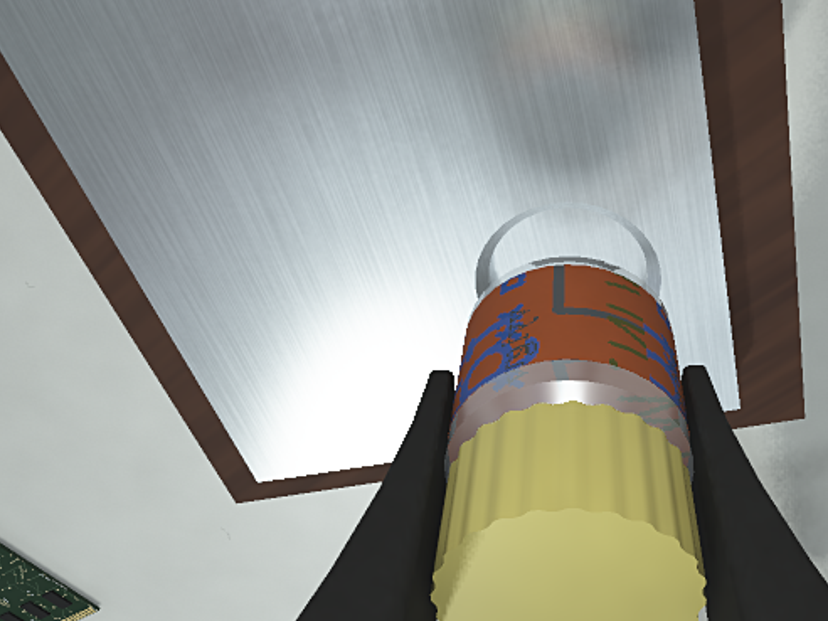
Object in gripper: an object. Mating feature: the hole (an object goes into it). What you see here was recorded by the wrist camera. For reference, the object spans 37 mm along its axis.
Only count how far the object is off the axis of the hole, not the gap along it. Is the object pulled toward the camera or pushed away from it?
pulled
